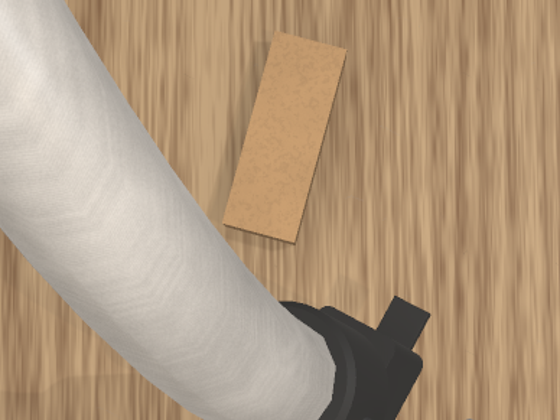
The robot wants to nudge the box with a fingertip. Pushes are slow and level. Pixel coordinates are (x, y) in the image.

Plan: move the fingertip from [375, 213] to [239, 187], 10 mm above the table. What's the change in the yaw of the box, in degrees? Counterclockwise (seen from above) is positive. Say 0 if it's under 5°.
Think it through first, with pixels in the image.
In the image, it goes mostly left.
The center of mass is at [285, 139].
The push's line passes below the center of mass.
Pushing left, below the center of mass, turns it clockwise.
Answer: -45
